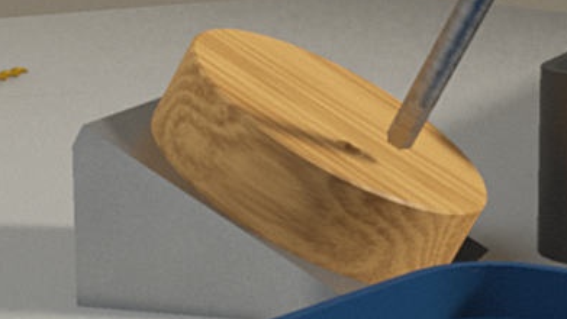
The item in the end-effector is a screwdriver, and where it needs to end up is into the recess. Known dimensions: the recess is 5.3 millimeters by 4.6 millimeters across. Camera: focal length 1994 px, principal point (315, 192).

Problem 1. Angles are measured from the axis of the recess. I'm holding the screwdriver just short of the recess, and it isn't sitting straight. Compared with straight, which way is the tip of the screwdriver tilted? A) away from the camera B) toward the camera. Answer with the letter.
A
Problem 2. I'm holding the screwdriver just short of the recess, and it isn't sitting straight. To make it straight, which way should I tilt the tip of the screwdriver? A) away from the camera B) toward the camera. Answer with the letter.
B
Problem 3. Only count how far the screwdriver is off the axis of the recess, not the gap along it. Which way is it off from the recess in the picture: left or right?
Right
